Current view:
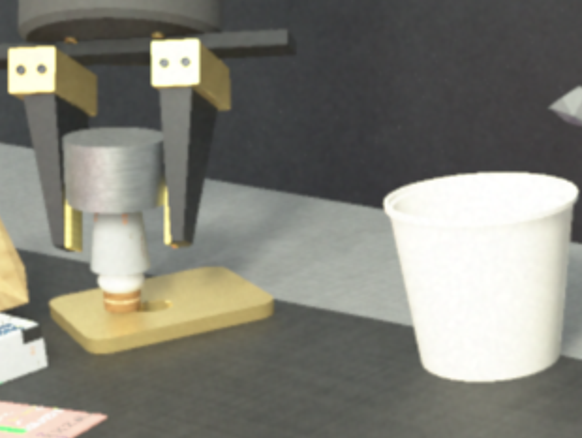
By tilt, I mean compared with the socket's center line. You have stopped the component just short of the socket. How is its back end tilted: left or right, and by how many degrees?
Right, 5°
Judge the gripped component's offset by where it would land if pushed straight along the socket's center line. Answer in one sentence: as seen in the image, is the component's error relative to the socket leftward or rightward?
Its error is leftward.
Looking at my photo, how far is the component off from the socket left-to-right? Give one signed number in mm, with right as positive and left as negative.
-11 mm
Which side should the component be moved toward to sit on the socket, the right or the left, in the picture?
right
